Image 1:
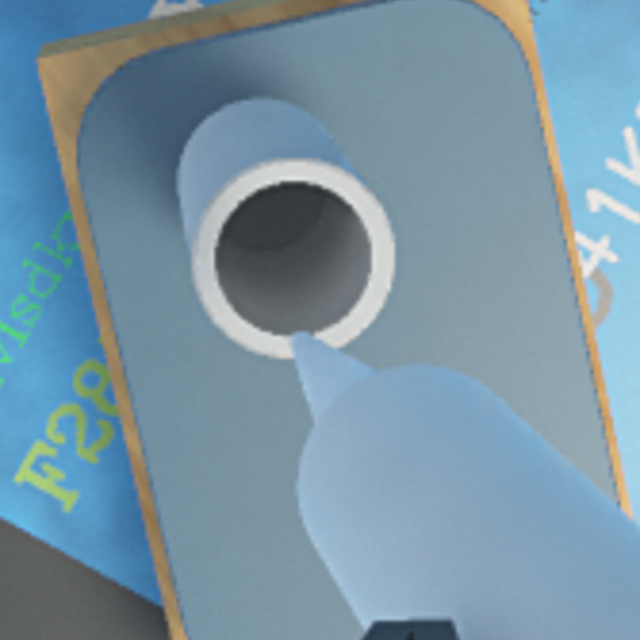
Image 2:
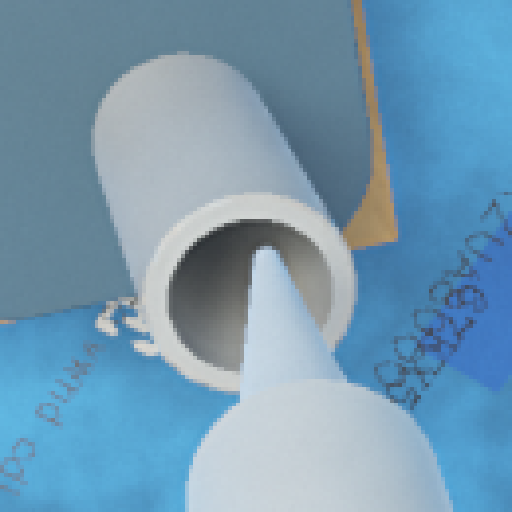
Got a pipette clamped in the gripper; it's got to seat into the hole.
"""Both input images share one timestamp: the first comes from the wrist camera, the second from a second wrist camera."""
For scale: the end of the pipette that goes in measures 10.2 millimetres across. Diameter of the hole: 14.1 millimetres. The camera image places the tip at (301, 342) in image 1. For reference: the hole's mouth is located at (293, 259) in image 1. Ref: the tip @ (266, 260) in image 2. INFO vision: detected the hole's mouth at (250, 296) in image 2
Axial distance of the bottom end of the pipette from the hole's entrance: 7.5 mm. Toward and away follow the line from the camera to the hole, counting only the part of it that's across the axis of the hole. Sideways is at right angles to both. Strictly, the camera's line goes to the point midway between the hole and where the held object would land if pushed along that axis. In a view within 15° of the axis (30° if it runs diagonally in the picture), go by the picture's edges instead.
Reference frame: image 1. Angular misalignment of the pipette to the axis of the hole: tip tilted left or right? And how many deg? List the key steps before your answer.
Tip at (301, 342)
50 mm back along its center line: (432, 503)
If it were straight, that would be at (362, 508)
The difference has a component of 70.3 px right
At about 15.48 px/mm, that's 70.3 / 15.48 = 4.5 mm
Its back end leans asin(4.5 / 50) = 5° that way, so its tip points left
=> 5 degrees left

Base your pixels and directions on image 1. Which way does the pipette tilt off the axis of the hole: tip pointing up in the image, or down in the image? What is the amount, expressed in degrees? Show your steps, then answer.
Tip at (301, 342)
50 mm back along its center line: (432, 503)
If it were straight, that would be at (362, 508)
The difference has a component of 4.4 px up in the image
At about 15.11 px/mm, that's 4.4 / 15.11 = 0.3 mm
Its back end leans asin(0.3 / 50) = 0° that way
=> 0 degrees

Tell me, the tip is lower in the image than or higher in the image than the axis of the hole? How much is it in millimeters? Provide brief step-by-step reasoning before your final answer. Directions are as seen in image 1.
Tip at (301, 342), hole at (293, 259)
Gap along the axis ≈ 7.5 mm
Pushed straight in, it lands at (294, 324)
Its miss has a component of 65.4 px down in the image
Scale that way ≈ 11.12 px/mm
Offset = 65.4 / 11.12 = 5.9 mm
=> 5.9 mm lower
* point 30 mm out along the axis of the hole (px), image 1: (323, 329)
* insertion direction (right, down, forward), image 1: [0.00, -0.14, 0.99]
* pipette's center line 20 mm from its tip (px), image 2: (284, 350)
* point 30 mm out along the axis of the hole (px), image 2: (312, 436)
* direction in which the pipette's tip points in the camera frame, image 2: [0.10, -0.38, 0.92]
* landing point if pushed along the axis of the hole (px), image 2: (252, 230)
